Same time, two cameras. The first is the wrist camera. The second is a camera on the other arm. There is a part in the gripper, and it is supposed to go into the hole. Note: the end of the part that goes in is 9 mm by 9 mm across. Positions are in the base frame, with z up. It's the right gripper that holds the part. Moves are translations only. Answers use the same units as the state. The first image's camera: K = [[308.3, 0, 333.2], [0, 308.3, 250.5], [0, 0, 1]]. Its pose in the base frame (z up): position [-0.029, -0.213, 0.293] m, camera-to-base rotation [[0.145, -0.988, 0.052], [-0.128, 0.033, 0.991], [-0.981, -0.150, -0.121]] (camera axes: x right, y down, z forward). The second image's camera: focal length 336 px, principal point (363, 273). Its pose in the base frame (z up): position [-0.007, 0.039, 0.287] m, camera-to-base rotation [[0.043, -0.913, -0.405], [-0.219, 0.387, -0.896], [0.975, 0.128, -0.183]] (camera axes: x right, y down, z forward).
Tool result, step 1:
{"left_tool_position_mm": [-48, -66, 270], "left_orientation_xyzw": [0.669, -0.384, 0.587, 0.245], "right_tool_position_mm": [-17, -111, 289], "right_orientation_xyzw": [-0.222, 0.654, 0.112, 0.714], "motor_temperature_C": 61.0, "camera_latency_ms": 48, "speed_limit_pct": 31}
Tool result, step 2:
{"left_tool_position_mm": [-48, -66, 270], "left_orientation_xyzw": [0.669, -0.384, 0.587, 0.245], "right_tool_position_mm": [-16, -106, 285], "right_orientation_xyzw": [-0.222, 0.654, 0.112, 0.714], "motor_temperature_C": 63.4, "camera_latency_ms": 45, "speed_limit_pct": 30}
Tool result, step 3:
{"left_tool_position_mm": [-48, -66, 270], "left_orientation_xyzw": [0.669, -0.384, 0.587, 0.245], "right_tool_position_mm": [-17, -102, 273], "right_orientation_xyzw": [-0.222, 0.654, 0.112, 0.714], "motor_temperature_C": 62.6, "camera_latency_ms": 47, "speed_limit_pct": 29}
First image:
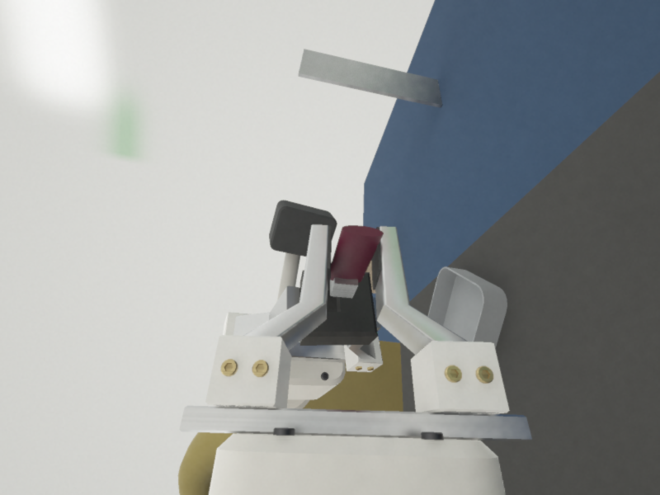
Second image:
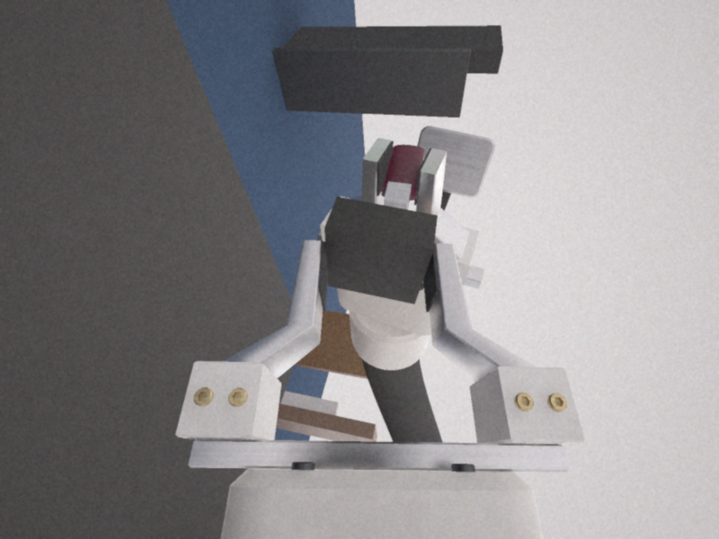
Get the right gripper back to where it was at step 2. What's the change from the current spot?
[1, -4, 12]

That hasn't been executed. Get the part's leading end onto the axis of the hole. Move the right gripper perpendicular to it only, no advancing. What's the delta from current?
[0, 0, 3]
